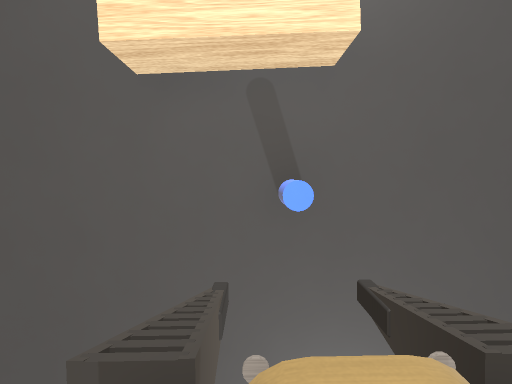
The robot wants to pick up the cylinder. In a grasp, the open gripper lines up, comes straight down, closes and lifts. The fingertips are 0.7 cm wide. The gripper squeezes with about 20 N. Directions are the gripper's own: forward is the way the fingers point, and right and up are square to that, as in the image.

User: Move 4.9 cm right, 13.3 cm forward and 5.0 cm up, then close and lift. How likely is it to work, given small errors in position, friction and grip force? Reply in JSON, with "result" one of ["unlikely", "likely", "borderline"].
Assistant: {"result": "unlikely"}

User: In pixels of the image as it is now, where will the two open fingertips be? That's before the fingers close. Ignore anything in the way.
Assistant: (298, 176) and (366, 175)

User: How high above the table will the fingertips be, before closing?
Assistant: 1.3 cm
